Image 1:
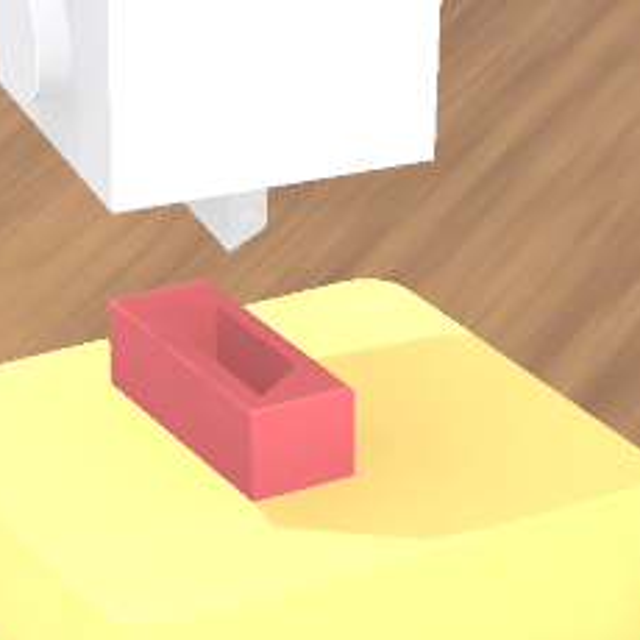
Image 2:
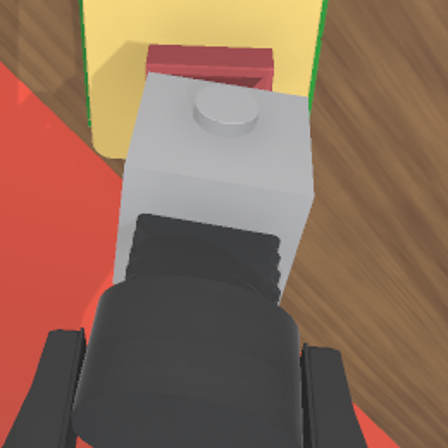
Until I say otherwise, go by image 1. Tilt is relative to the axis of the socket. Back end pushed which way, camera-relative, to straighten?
Away from the camera.

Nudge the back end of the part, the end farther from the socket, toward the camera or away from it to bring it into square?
Away from it

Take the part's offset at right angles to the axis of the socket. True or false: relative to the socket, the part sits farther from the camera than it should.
True

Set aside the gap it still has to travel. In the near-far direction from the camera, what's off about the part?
It's too far from the camera.

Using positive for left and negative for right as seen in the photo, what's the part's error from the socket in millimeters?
+1 mm

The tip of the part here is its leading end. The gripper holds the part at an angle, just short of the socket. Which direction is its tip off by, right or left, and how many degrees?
Left, 2 degrees

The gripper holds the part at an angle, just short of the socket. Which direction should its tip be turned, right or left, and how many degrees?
Right, 2 degrees

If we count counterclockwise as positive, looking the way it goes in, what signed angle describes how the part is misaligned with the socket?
-6°

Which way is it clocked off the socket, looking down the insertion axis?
Clockwise
